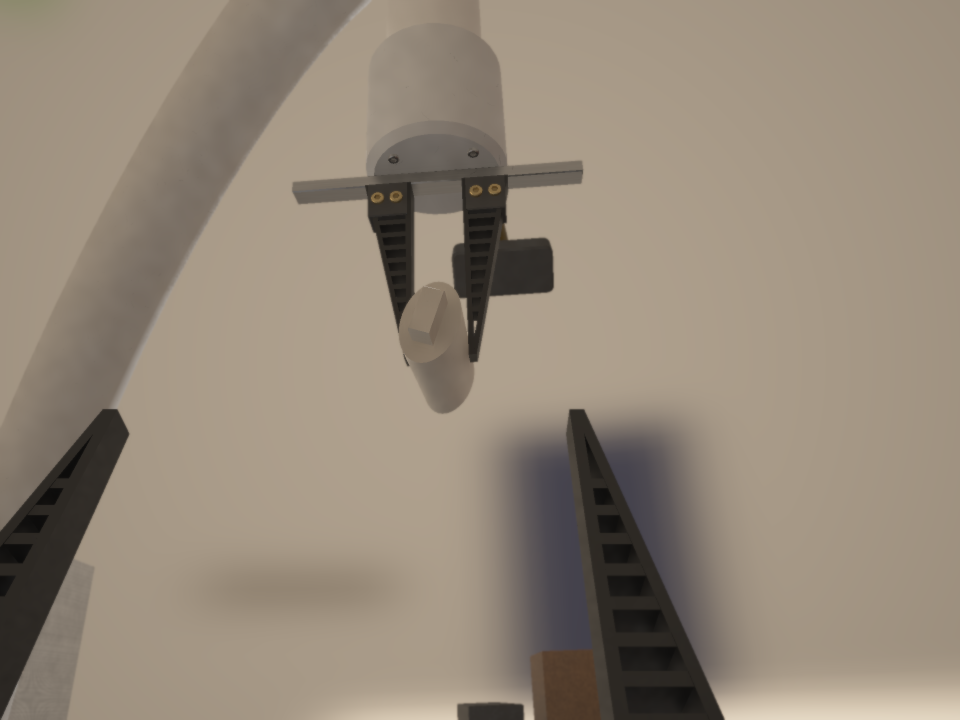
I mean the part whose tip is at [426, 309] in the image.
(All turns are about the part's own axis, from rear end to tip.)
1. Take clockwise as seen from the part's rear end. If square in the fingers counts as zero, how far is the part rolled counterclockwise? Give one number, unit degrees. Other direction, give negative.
19.6
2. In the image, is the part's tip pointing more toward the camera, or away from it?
Toward
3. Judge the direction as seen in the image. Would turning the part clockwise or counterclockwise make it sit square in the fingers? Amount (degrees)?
19.6° counterclockwise
